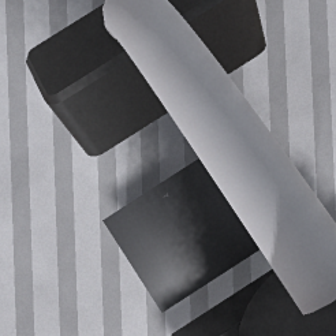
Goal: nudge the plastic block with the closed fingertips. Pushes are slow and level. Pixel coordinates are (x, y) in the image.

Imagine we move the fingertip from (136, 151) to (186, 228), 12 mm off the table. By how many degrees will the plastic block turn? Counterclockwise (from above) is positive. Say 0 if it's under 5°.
0

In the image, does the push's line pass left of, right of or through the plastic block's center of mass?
Through it

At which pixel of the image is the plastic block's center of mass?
(186, 230)
